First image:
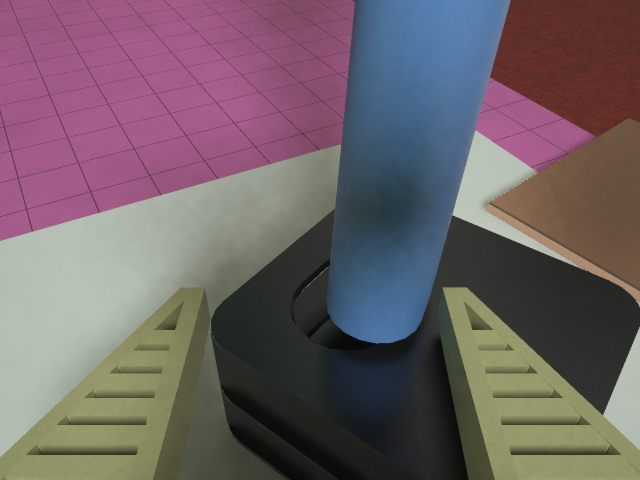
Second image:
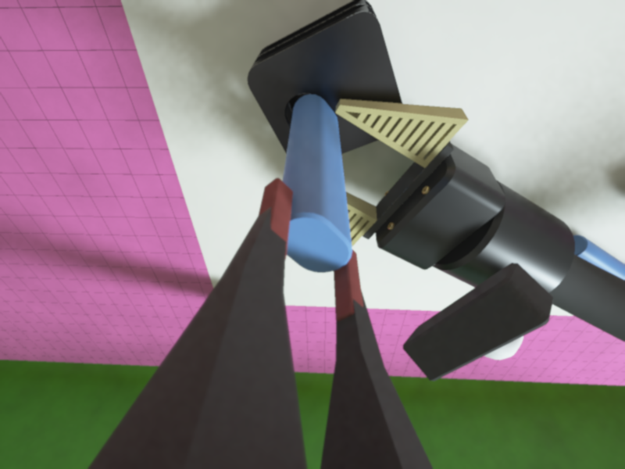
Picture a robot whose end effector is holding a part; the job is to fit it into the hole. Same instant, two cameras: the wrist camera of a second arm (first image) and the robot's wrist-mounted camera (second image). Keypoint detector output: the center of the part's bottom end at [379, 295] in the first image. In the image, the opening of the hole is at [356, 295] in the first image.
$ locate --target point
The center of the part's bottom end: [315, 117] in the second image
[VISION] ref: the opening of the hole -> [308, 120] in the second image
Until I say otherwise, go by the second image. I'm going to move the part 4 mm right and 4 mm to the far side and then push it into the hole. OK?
Not yet. That move goes the wrong way. Tilt the part's tail end 3 deg to the far side, pivoting on its leading end. Turn it 15 deg clockwise, as seen from its tail end. Move the part 4 mm left and 4 mm to the far side. Then push it straight in.
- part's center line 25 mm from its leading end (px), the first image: [395, 208]
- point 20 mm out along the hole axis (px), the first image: [361, 229]
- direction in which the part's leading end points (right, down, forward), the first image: [-0.06, 0.75, 0.66]
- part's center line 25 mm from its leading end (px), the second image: [315, 134]
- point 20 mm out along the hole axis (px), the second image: [306, 135]
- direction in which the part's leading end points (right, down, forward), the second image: [0.02, -0.65, 0.76]
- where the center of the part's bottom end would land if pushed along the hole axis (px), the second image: [315, 115]
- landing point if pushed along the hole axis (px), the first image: [379, 303]
